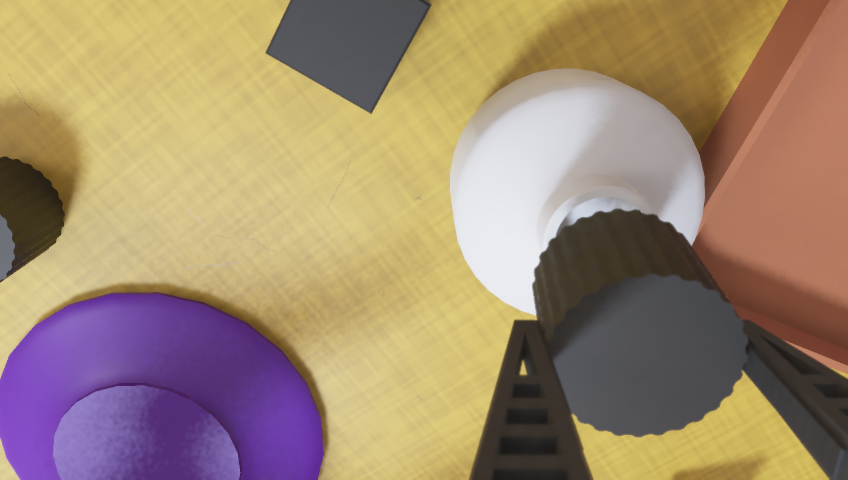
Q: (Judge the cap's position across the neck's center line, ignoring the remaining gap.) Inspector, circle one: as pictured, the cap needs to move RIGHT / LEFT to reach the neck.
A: Right
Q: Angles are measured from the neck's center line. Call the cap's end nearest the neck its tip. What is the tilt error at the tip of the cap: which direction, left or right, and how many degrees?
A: Right, 4°
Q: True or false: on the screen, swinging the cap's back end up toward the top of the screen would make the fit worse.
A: False
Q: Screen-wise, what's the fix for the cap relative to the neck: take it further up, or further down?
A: Take it further up on the screen.
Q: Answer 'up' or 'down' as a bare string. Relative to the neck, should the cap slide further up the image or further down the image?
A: up
